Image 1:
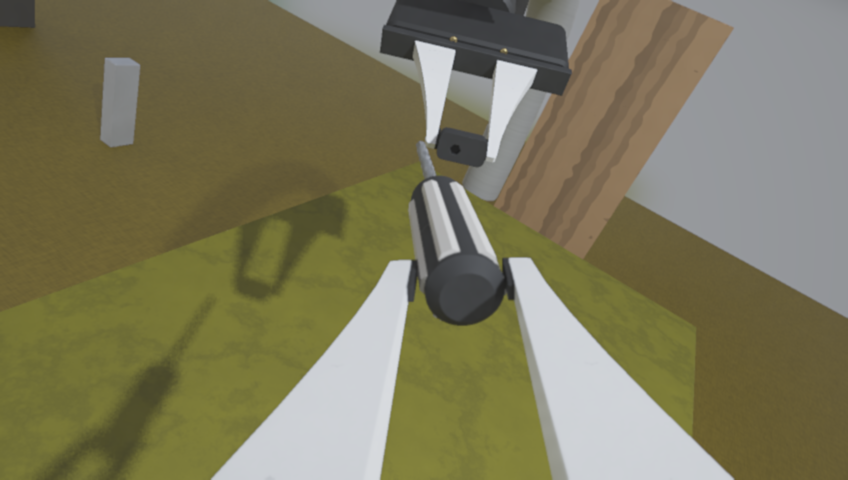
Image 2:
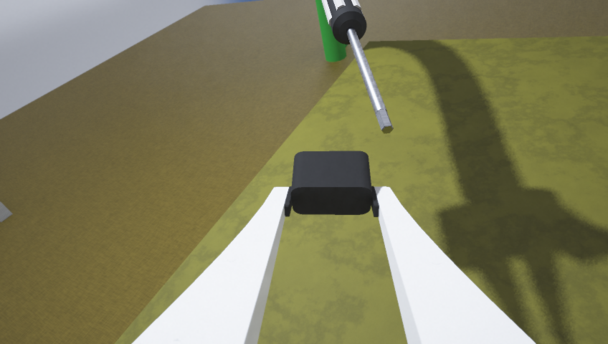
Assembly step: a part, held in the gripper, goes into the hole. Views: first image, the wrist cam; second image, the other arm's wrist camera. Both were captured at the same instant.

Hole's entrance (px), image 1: (454, 149)
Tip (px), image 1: (420, 145)
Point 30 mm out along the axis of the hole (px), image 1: (455, 163)
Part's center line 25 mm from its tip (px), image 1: (424, 158)
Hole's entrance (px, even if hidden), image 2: (341, 166)
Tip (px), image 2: (387, 129)
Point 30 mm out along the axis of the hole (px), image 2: (339, 113)
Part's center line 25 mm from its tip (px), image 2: (373, 91)
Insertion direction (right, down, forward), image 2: [-0.05, 0.74, -0.67]
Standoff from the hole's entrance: 17.2 mm
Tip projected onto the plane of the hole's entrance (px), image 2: (393, 162)
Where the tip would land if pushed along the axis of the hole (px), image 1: (422, 138)
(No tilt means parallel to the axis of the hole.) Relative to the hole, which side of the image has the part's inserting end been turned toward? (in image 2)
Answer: Right
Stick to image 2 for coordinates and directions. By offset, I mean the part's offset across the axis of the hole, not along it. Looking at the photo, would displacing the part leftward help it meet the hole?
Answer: Yes
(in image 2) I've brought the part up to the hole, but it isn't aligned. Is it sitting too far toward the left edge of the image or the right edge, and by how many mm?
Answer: The right edge, 17.7 mm
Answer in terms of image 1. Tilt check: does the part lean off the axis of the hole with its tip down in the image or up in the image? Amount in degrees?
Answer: 1.8 deg up
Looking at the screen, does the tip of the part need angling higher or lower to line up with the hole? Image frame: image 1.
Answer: Lower
